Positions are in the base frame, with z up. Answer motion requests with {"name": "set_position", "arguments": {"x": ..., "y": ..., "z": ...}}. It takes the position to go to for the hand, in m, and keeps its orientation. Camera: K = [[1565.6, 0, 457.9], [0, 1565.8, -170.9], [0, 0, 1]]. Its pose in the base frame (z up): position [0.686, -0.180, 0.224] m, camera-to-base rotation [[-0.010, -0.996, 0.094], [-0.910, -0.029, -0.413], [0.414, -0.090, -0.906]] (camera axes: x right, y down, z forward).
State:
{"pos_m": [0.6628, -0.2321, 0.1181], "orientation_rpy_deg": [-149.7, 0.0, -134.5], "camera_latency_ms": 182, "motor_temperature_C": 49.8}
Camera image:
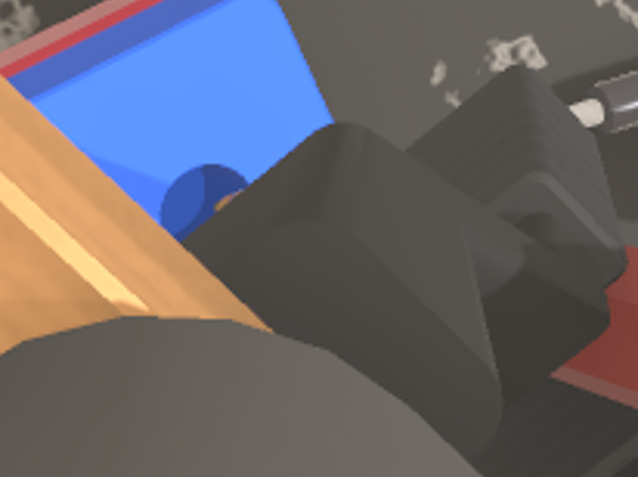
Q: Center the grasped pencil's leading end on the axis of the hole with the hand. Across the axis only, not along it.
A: {"name": "set_position", "arguments": {"x": 0.6619, "y": -0.2312, "z": 0.1181}}
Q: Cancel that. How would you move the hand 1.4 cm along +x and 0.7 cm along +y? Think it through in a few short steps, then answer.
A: Now at [0.6628, -0.2321, 0.1181]
Move by [0.0140, 0.0070, 0.0000]
x: 0.6628 + 0.0140 = 0.6768
y: -0.2321 + 0.0070 = -0.2251
z: 0.1181 + 0.0000 = 0.1181
=> {"name": "set_position", "arguments": {"x": 0.6768, "y": -0.2251, "z": 0.1181}}
